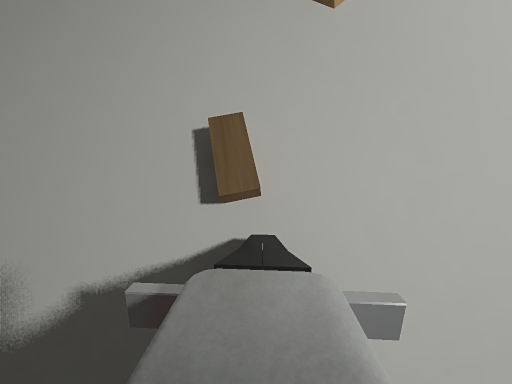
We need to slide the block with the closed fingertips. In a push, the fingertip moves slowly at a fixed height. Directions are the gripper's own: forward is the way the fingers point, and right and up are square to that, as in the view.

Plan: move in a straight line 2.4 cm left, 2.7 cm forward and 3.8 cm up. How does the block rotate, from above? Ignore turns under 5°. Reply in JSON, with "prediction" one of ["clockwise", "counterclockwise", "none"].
{"prediction": "clockwise"}
